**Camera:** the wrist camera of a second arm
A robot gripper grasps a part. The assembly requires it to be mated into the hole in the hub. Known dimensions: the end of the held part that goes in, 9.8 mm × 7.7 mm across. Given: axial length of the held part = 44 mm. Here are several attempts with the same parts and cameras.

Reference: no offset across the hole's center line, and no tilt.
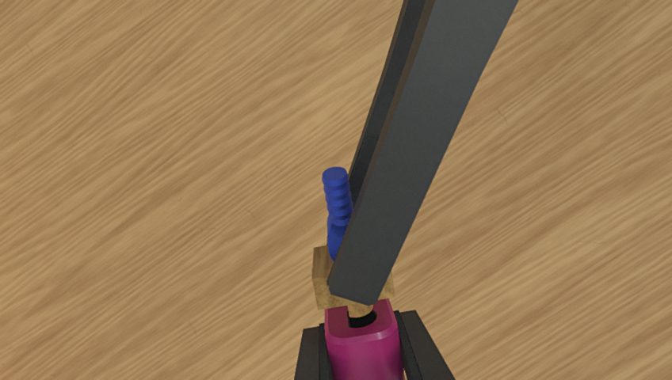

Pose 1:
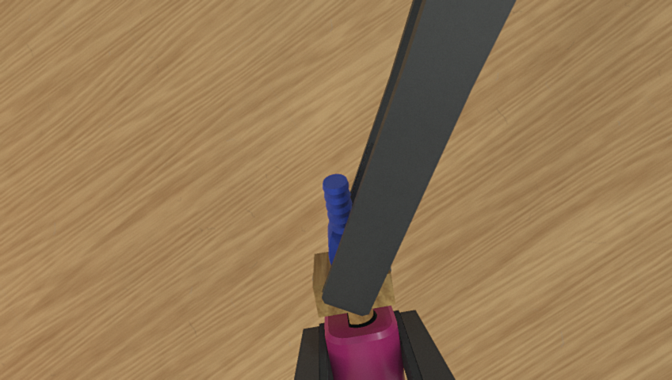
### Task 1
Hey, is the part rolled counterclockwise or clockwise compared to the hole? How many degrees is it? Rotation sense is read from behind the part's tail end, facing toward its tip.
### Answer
0°
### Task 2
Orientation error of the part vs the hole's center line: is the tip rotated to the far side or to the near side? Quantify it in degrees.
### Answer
0°
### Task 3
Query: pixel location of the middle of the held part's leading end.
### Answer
[358, 315]
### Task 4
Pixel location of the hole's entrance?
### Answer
[359, 317]

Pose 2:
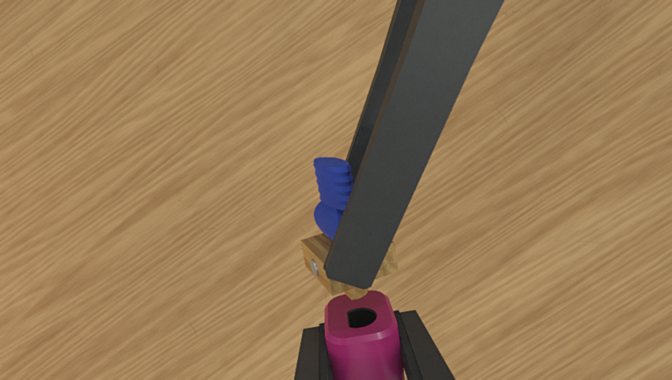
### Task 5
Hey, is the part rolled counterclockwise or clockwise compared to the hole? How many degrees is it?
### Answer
Counterclockwise, 21°
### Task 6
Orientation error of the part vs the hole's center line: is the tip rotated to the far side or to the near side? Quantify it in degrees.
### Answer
Far side, 3°
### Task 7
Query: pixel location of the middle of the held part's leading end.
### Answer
[353, 291]
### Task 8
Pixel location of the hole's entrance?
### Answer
[359, 317]

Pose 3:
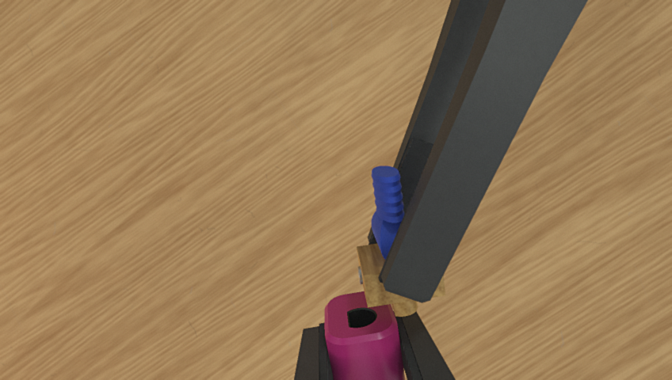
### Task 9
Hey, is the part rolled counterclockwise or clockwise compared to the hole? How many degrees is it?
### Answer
0°
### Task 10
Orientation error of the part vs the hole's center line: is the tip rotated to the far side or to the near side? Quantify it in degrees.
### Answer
Near side, 2°
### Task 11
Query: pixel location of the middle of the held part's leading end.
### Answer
[401, 308]
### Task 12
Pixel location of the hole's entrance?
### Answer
[359, 317]

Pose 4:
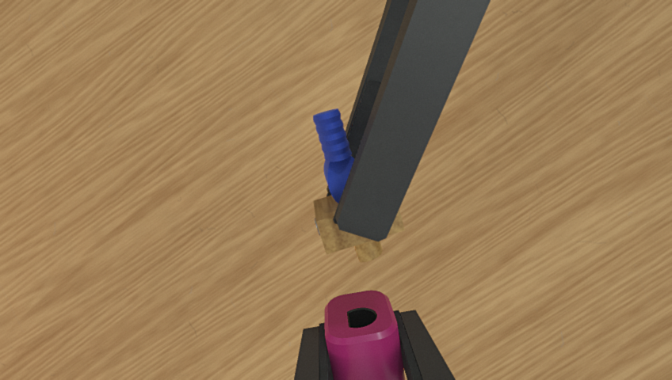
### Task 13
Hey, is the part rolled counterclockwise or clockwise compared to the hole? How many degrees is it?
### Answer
Counterclockwise, 3°
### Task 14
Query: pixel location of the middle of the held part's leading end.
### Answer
[366, 255]
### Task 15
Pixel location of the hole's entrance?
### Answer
[359, 317]

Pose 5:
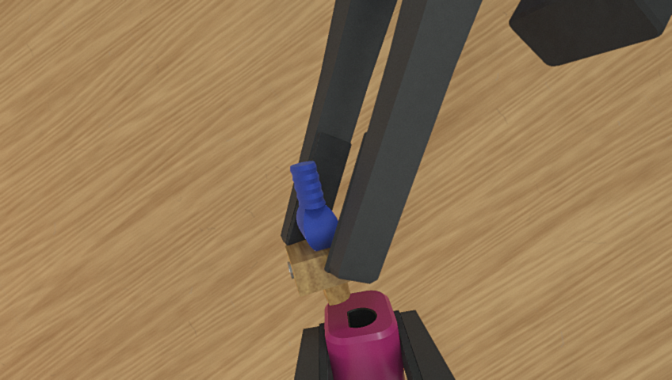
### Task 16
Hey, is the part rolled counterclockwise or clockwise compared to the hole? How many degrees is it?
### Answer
Counterclockwise, 11°
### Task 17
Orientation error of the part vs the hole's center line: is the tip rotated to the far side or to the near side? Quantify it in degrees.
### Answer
Near side, 5°
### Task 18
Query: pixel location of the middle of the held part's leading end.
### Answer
[335, 298]
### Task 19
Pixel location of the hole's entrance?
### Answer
[359, 317]

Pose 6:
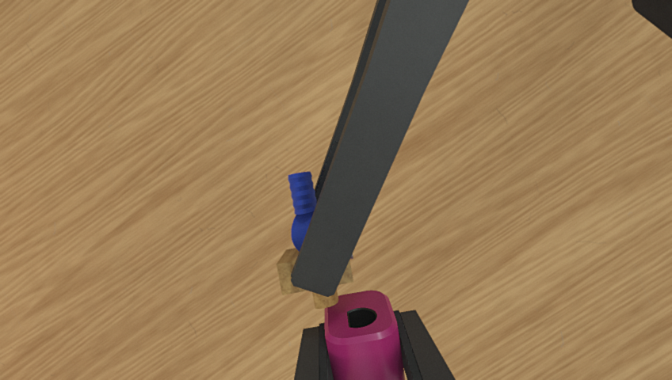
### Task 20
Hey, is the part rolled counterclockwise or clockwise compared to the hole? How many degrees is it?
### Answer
0°
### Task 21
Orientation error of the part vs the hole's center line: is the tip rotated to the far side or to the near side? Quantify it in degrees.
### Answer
Near side, 11°
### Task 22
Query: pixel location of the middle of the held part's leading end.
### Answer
[324, 303]
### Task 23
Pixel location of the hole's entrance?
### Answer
[359, 317]

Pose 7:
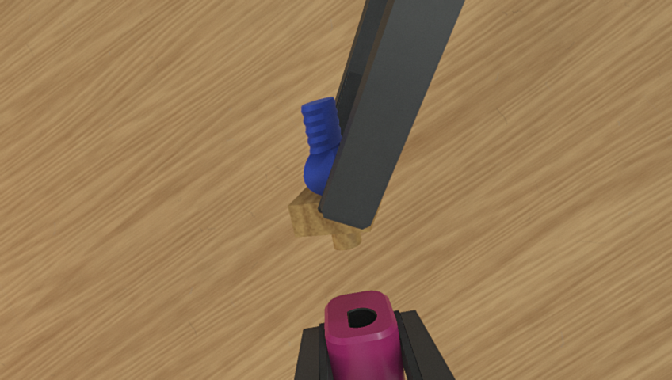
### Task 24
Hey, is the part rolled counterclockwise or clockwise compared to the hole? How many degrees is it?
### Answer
Clockwise, 17°
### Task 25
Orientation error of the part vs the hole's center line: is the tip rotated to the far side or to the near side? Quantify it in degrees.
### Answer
Far side, 3°
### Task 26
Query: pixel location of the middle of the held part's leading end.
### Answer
[346, 243]
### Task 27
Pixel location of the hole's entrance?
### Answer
[359, 317]
